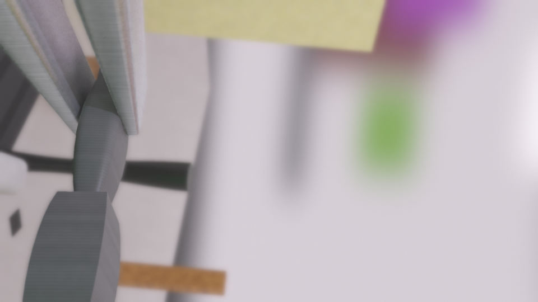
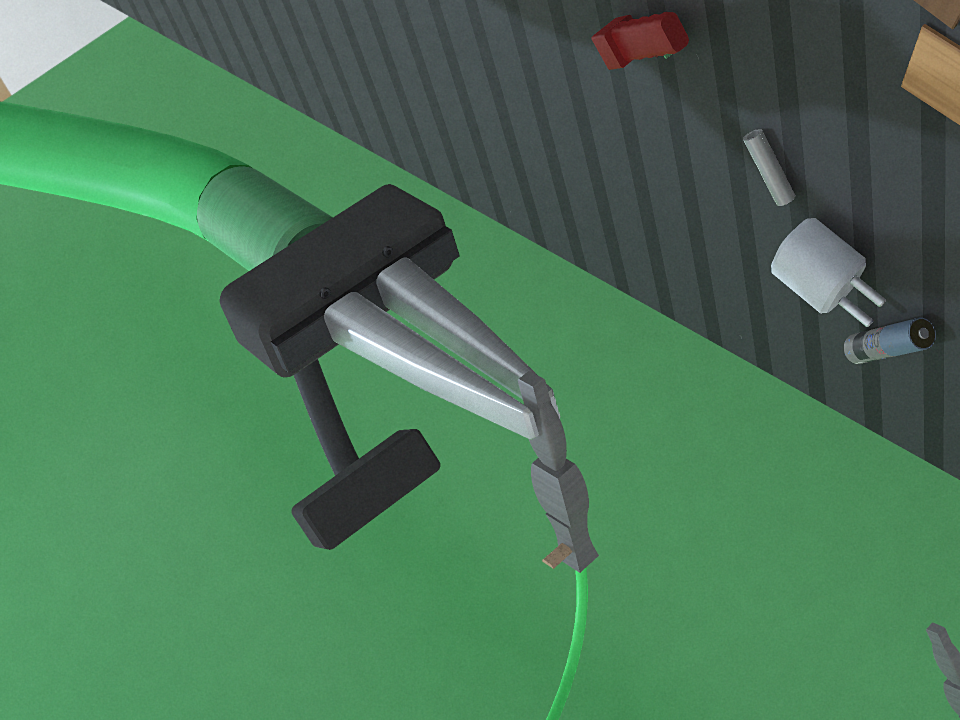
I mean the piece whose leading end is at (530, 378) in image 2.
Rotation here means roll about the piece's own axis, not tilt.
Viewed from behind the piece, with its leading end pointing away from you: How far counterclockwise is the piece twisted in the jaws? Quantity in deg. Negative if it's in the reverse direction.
-4
